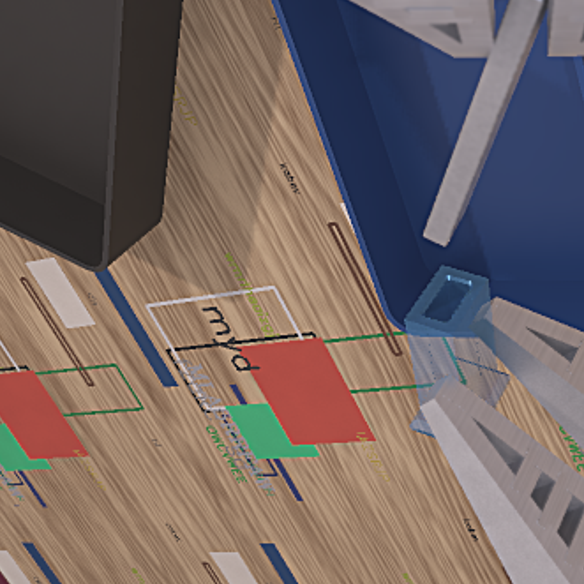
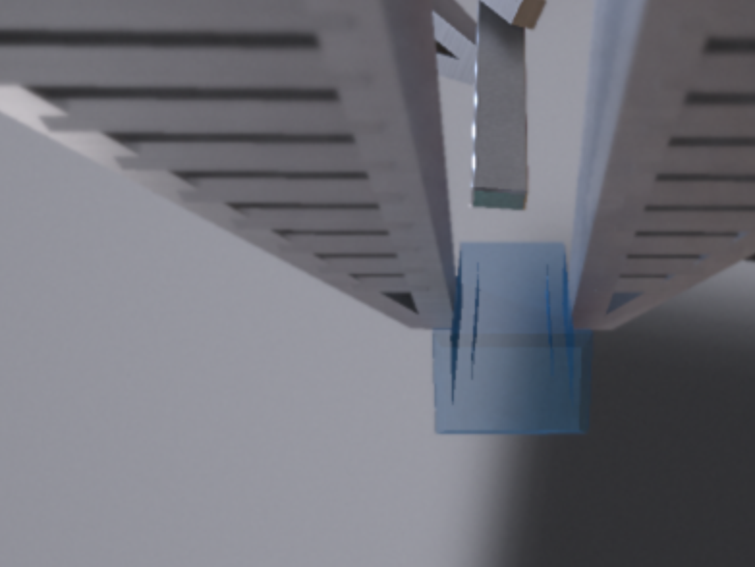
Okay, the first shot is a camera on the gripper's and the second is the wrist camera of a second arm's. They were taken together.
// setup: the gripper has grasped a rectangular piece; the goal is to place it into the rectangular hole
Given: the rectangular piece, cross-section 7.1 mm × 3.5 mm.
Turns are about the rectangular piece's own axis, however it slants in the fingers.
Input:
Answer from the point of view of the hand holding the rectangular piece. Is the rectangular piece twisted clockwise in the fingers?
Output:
Yes

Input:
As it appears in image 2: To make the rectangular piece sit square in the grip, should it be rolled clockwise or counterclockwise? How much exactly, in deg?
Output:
20.5° clockwise

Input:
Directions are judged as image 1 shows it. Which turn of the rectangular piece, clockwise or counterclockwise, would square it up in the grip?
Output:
Counterclockwise
